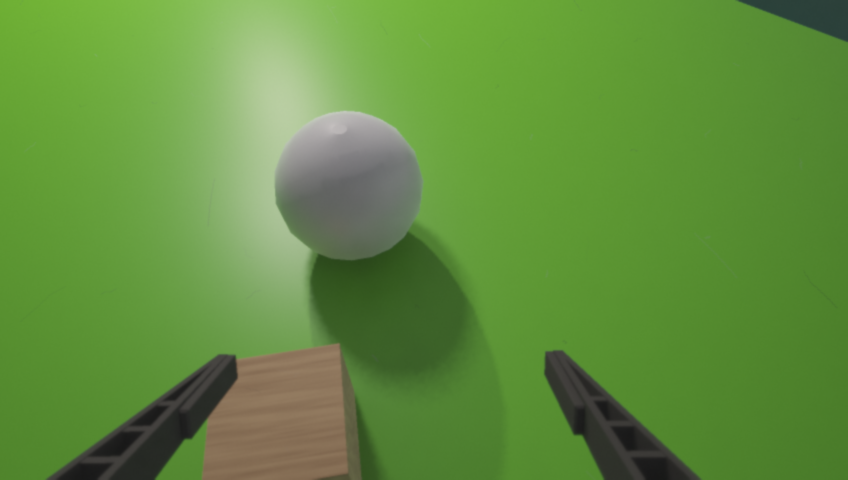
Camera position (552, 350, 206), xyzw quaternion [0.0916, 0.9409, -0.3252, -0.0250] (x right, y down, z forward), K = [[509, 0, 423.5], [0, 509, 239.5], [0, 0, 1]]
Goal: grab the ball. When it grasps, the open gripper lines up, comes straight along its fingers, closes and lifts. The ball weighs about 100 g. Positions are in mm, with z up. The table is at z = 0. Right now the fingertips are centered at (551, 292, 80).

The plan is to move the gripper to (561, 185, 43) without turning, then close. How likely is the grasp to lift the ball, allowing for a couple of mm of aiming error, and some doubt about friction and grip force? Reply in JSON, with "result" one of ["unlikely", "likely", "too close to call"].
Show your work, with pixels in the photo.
Open fingertips: (248, 185) and (429, 182)
Their height above the table: 43 mm
Way in: clear.
The fingers overlap it by 23 mm from their tips.
Width at the pads: 63 mm
Once gripped, the pads press on it about 15° from head-on.
Weight: about 100 g
Center of mass: (349, 187)
The pads can hold that.
Answer: {"result": "likely"}
